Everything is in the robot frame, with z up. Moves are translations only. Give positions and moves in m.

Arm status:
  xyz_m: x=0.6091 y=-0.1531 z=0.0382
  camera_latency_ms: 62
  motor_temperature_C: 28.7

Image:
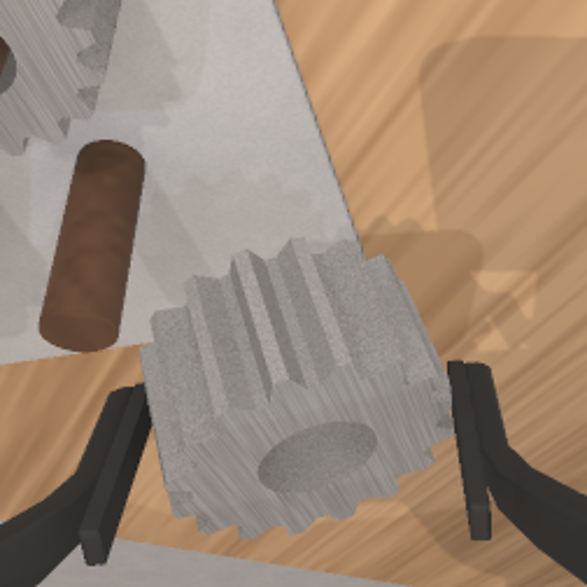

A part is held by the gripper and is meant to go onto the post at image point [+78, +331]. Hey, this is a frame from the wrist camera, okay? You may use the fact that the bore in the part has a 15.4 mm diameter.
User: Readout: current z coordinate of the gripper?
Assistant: 0.0382

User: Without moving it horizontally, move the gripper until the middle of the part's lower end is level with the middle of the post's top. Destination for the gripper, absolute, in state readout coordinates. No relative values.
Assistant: x=0.6091 y=-0.1531 z=0.0295

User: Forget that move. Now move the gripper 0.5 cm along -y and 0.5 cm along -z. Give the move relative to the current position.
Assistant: x=0.0000 y=-0.0050 z=-0.0050
